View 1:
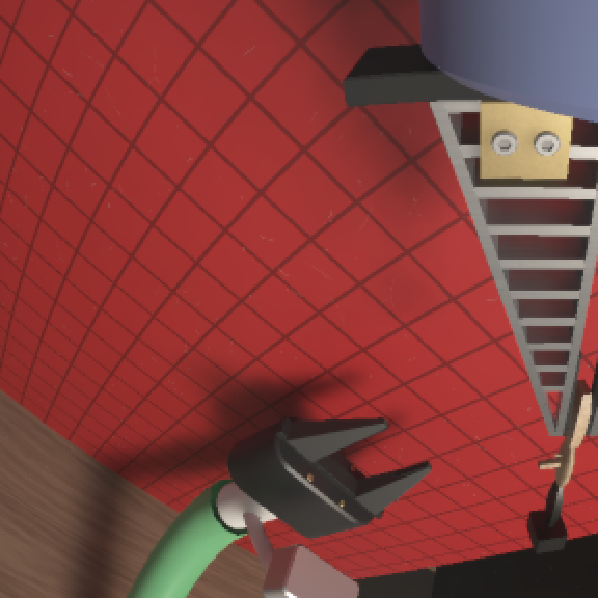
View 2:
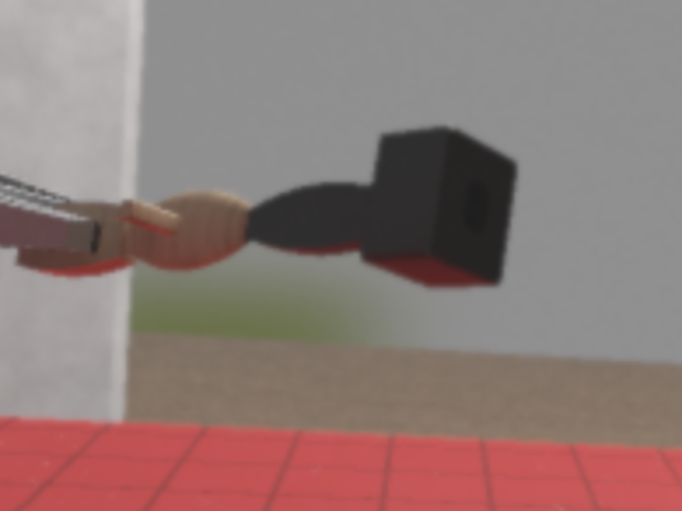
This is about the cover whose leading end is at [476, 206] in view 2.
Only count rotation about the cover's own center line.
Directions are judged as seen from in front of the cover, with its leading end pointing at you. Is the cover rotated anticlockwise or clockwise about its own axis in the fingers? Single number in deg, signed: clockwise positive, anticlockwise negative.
12
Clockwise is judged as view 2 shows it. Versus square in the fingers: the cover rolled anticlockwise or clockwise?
Clockwise
